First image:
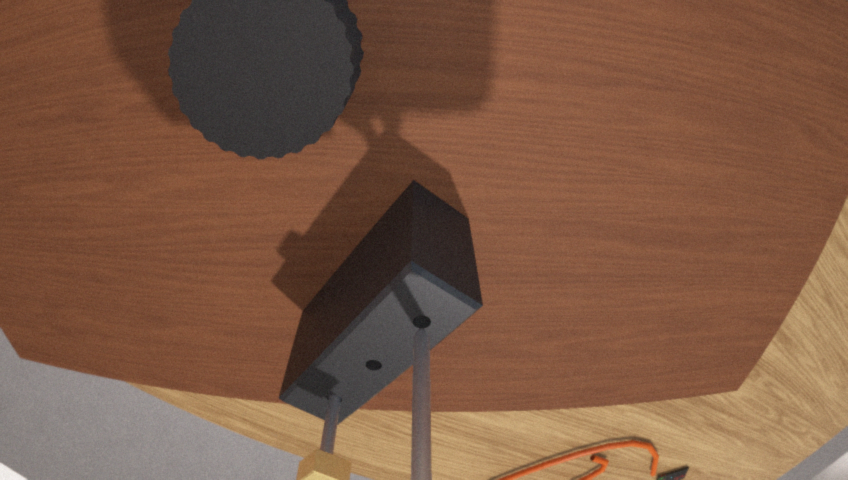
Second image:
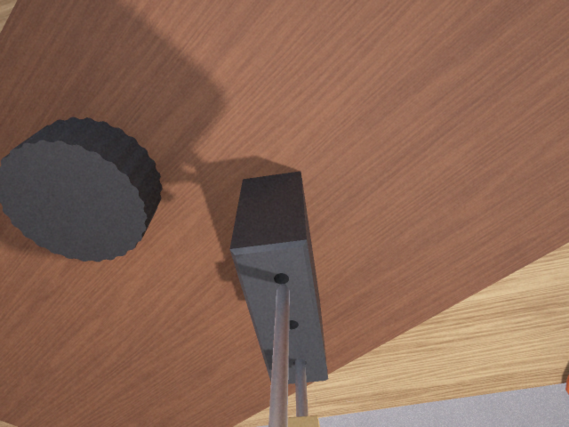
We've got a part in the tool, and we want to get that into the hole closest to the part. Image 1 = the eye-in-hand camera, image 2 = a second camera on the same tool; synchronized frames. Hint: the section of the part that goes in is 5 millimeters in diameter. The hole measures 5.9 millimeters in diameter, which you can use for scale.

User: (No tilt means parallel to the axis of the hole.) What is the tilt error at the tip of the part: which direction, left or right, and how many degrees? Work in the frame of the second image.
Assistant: Right, 2°
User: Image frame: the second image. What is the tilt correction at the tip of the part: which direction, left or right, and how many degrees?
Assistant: Left, 2°
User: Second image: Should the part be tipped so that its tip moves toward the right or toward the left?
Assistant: Its tip should move toward the left.
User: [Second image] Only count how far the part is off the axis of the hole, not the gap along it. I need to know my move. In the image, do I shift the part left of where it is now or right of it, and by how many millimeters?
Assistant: Left of it, 0.7 mm
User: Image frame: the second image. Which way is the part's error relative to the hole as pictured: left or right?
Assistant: Right
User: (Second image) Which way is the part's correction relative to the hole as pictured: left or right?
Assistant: Left
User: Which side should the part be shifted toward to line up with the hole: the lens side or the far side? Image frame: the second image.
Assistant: the lens side
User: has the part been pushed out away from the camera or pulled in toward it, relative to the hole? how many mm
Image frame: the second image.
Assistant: pushed out away from the camera, 0.8 mm
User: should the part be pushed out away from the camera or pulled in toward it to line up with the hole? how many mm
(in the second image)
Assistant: pulled in toward the camera, 0.8 mm
